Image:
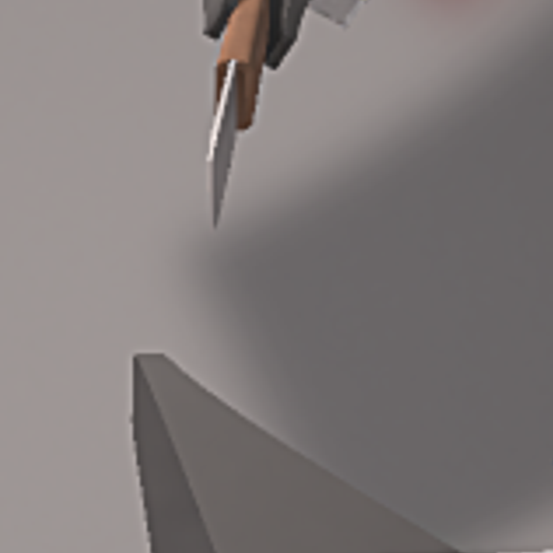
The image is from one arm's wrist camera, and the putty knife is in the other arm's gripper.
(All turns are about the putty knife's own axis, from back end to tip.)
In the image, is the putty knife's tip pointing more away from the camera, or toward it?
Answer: toward

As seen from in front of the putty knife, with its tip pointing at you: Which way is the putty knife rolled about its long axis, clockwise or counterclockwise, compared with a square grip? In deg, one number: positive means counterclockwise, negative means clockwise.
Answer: 29
